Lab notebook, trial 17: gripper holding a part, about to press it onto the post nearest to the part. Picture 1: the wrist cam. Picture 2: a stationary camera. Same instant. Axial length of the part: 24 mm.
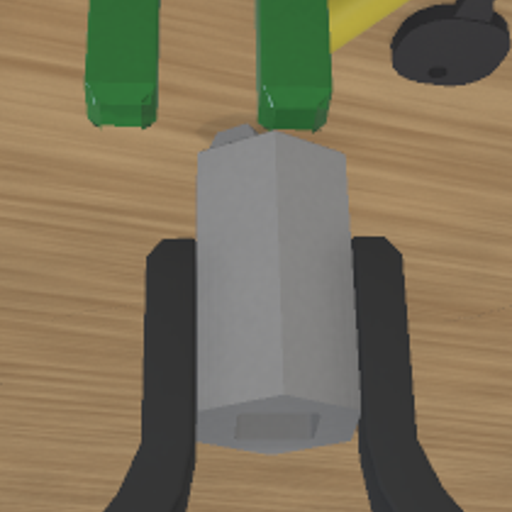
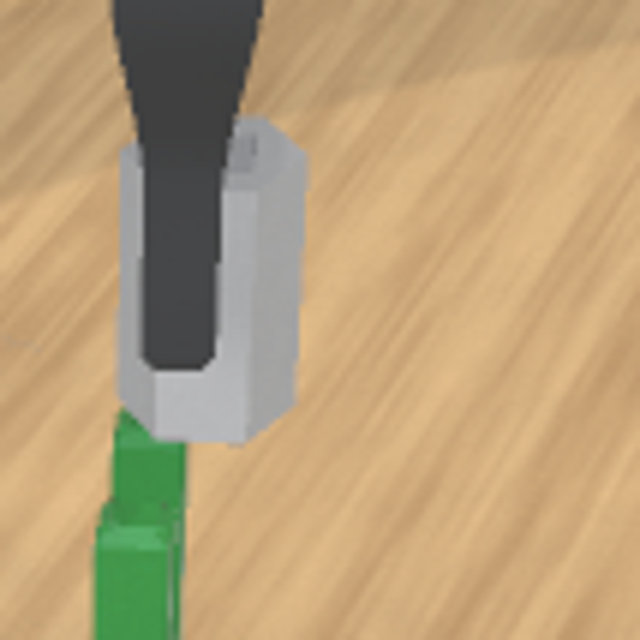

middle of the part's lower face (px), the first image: (268, 172)
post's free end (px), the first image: (294, 119)
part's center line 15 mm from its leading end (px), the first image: (273, 323)
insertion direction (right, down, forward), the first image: [-0.02, -0.88, 0.48]
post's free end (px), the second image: (152, 416)
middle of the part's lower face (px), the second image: (205, 404)
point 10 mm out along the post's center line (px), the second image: (155, 317)
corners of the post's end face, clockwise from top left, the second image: (125, 399), (184, 402), (179, 434), (119, 430)
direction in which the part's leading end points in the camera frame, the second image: [0.08, 0.81, 0.57]
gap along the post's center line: 2.8 mm
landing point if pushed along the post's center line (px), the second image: (204, 432)
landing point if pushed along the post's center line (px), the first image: (268, 145)
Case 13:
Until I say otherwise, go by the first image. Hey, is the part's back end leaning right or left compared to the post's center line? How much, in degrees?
0.4° right
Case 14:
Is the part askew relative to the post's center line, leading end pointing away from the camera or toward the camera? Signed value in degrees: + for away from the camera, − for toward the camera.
0.5
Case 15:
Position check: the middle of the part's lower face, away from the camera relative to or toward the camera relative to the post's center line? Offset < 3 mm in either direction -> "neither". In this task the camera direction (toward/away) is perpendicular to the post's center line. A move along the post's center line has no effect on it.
away
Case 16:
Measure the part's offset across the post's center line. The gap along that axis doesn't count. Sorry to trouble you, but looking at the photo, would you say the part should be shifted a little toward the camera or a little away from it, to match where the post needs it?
toward
